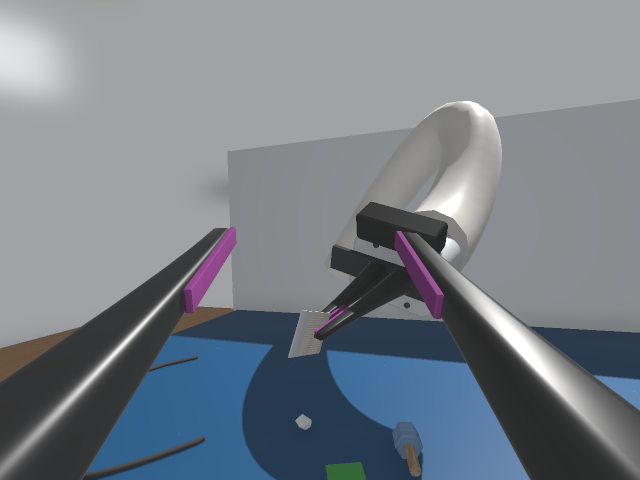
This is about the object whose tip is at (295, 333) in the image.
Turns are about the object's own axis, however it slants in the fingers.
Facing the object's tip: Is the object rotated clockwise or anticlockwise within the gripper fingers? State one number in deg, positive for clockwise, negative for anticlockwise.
-5
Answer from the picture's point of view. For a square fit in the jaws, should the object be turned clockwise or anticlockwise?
clockwise
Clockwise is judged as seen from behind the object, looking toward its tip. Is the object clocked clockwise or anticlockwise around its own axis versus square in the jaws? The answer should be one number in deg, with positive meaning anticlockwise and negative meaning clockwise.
-5
